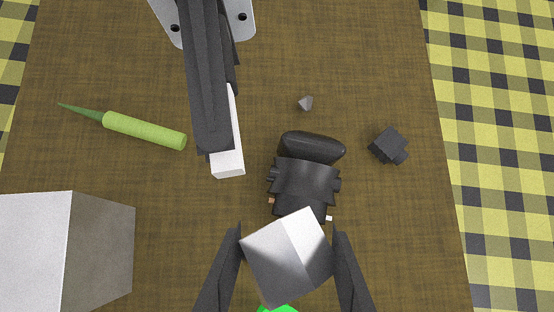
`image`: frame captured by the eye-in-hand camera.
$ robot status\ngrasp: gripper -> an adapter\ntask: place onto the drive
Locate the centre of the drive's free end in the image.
(229, 173)
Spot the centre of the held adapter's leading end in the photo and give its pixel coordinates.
(271, 225)
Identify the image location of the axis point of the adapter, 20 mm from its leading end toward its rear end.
(297, 279)
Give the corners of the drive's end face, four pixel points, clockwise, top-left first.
(210, 173), (241, 168), (245, 174), (217, 179)
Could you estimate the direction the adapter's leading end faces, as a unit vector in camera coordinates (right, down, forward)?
[-0.45, -0.86, 0.25]
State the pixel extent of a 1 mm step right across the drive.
2.4
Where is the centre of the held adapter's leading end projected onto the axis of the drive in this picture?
(236, 232)
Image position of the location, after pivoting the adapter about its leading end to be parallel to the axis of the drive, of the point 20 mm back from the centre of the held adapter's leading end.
(280, 285)
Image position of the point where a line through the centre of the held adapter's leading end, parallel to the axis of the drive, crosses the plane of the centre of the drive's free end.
(260, 159)
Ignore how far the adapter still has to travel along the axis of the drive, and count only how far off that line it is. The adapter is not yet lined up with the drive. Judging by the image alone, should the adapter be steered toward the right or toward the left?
Toward the left
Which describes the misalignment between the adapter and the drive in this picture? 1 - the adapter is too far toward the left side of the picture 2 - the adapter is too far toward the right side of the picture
2
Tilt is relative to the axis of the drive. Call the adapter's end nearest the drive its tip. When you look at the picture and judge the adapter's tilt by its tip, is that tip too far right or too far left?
The tip is too far left.
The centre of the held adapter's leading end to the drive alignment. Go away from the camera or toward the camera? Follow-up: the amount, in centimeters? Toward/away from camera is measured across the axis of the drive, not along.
away, 1.72 cm
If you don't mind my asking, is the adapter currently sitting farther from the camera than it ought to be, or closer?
closer
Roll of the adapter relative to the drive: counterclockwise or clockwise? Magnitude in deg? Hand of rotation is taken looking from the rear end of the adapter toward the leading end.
clockwise, 15°
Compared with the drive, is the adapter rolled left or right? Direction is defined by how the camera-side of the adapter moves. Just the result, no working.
right
